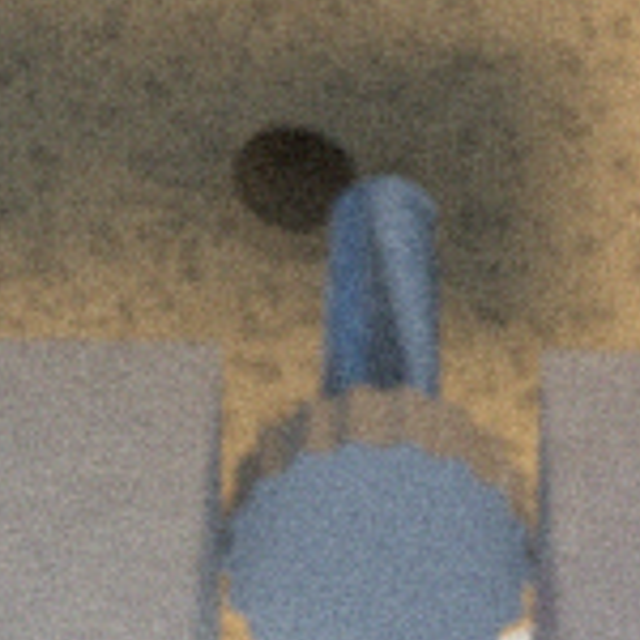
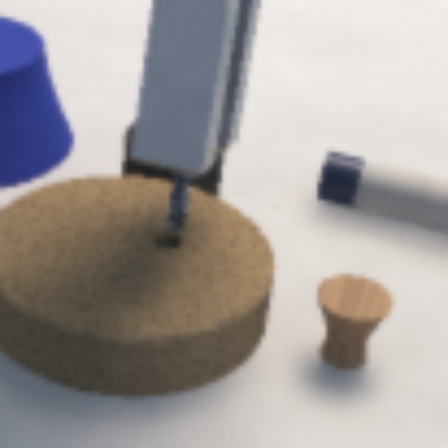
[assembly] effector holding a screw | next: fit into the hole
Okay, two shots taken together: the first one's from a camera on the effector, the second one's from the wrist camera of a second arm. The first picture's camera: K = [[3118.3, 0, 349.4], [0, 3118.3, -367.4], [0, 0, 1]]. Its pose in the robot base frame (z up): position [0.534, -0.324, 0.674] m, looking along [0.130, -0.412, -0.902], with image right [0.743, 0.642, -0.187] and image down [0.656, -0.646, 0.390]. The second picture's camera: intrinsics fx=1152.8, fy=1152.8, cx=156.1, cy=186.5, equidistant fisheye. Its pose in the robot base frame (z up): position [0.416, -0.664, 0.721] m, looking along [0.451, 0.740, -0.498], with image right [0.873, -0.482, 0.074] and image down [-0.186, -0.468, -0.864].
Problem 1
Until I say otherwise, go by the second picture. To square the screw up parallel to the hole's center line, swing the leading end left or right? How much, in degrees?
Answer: 3° right

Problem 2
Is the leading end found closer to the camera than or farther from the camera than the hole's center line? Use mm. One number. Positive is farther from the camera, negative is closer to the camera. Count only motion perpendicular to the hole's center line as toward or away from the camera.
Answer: 5.2

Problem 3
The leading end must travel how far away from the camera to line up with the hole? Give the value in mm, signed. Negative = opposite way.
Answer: -5.2

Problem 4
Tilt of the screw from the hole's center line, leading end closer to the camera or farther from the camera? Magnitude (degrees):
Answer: 9° closer
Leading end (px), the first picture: x=383, y=221
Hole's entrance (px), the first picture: x=290, y=191
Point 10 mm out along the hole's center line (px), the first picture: x=250, y=299
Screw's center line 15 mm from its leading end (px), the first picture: x=380, y=397
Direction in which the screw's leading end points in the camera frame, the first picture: [0.02, -0.40, 0.92]
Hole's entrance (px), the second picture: x=168, y=240
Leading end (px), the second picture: x=174, y=227
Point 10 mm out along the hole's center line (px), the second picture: x=170, y=212
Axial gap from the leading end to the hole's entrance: 1.7 mm
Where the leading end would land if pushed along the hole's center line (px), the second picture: x=174, y=231
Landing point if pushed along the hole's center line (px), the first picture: x=389, y=203

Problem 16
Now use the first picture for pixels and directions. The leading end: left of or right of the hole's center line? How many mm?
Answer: 5.3 mm right
